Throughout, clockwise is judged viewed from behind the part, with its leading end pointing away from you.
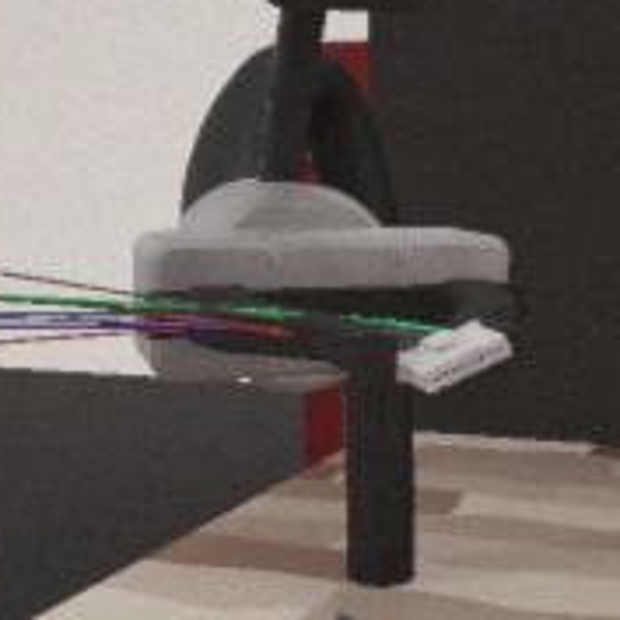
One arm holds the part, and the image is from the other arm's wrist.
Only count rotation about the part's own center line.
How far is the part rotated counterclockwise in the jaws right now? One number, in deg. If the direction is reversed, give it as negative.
-22
